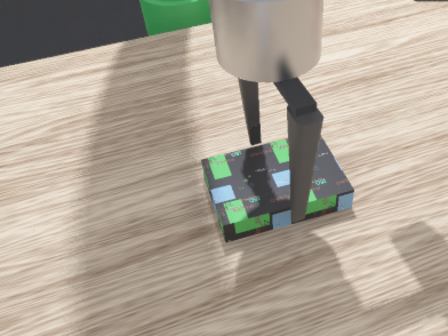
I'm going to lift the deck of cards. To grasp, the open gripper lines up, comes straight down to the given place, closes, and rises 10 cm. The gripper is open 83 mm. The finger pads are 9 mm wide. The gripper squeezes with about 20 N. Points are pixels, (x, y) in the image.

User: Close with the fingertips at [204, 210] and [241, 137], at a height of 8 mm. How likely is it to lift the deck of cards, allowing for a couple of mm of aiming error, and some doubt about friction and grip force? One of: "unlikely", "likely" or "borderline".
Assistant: unlikely
